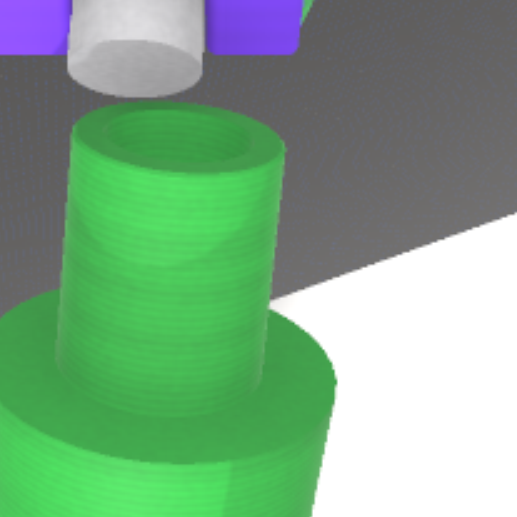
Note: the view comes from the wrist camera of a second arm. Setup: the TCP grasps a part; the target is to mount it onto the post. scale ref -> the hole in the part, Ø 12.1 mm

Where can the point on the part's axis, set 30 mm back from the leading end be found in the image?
(149, 471)

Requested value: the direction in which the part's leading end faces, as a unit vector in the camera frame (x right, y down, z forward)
[0.08, -0.98, -0.19]

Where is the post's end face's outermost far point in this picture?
(134, 97)

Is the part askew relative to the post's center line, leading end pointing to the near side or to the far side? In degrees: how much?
near side, 42°

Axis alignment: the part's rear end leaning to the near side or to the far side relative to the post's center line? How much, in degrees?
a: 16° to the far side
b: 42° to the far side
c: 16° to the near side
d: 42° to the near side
b

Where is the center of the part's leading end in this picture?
(179, 134)

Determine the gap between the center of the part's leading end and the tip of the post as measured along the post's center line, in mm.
5.6 mm

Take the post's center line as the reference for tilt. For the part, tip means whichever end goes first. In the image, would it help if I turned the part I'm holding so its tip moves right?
No

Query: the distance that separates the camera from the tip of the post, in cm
10.9 cm

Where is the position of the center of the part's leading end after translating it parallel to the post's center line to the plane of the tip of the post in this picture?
(180, 70)

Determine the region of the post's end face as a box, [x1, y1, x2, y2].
[67, 39, 202, 97]

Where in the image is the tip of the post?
(134, 69)

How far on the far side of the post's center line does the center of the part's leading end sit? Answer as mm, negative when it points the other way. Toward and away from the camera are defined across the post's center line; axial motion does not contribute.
-0.2

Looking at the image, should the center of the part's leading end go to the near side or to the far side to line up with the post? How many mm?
far side, 0.2 mm
